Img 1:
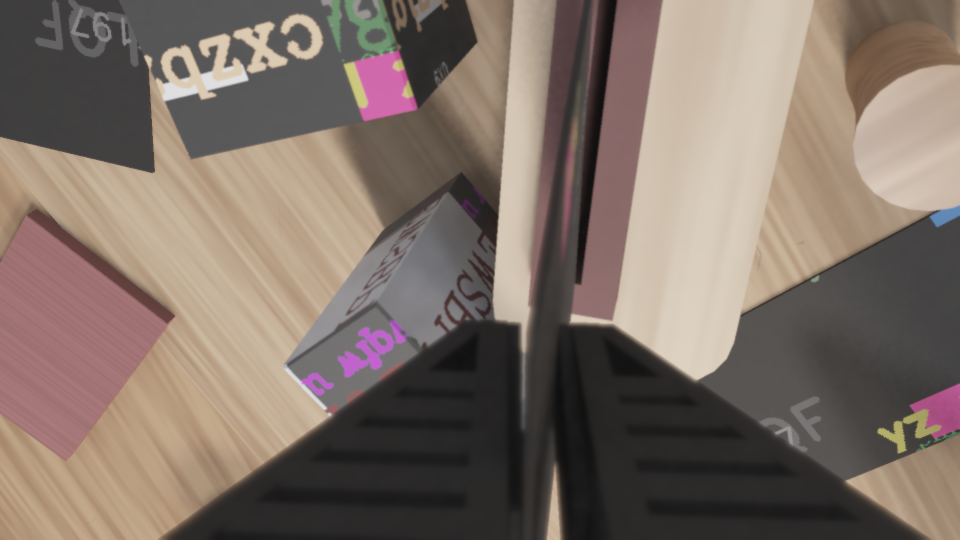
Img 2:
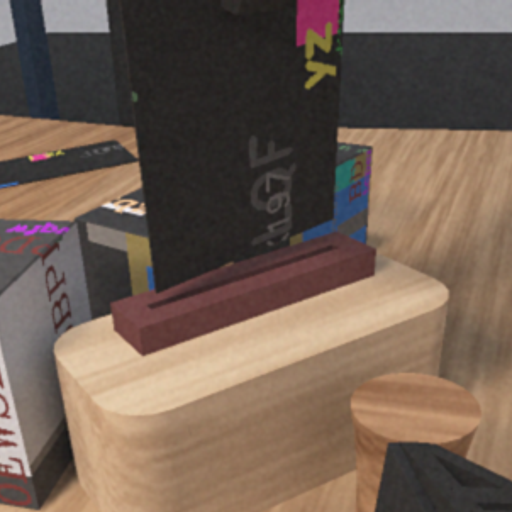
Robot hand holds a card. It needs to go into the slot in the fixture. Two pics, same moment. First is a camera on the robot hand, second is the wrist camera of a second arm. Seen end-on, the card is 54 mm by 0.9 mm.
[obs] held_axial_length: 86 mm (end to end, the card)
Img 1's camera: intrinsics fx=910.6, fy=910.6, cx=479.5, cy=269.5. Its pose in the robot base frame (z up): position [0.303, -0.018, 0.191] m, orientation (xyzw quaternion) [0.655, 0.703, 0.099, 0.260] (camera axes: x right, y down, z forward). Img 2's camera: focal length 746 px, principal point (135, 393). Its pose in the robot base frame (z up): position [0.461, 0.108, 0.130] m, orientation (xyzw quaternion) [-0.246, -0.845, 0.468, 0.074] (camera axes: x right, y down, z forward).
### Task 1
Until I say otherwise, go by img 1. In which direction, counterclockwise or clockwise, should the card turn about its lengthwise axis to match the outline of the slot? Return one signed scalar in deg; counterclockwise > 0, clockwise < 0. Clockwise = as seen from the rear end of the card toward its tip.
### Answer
-3

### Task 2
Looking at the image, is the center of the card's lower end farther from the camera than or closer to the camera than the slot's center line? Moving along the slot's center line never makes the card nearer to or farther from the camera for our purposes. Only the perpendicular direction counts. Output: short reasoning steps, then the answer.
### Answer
Img 1: tip at (581, 142), slot at (590, 140)
Img 2: tip at (248, 254), slot at (246, 275)
Let g be the gap along the axis, d the offset away from img 1's camera, and s the offset to the right in img 1
s ≈ -1.3 mm
In img 1 it looks 0.9 mm out along the axis: 0.38 g + 0.93 d + 0.01 s = 0.9
In img 2 it looks 5.1 mm out along the axis: 0.91 g - 0.14 d - 0.4 s = 5.1
Solving: g = 4.9 mm, d = -1.0 mm
Answer: Closer

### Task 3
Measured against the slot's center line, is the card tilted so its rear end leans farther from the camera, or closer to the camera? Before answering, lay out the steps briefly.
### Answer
Tip at (581, 142)
50 mm back along its center line: (557, 329)
If it were straight, that would be at (519, 299)
The difference has a component of 15.7 px farther from the camera
At about 7.21 px/mm, that's 15.7 / 7.21 = 2.2 mm
Its rear end leans asin(2.2 / 50) = 3° that way, so its tip points closer to the camera
Answer: Farther

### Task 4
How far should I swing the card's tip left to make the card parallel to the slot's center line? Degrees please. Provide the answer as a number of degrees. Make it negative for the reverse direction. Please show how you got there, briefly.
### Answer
Tip at (581, 142)
50 mm back along its center line: (557, 329)
If it were straight, that would be at (519, 299)
The difference has a component of 46.1 px right
At about 8.66 px/mm, that's 46.1 / 8.66 = 5.3 mm
Its rear end leans asin(5.3 / 50) = 6° that way, so its tip points left
Answer: -6
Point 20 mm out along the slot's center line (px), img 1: (573, 188)
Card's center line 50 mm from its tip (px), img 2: (241, 43)
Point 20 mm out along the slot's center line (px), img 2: (244, 198)
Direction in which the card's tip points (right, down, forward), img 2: [0.12, 0.76, 0.64]
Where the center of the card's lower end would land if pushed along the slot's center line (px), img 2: (248, 272)
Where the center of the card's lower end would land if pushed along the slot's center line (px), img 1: (585, 132)

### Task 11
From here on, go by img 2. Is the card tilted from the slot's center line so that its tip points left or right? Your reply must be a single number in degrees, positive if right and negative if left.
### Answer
0

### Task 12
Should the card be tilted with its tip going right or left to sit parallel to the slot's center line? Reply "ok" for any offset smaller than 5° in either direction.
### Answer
ok

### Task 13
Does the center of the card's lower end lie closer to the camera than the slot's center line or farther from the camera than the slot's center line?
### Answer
Farther
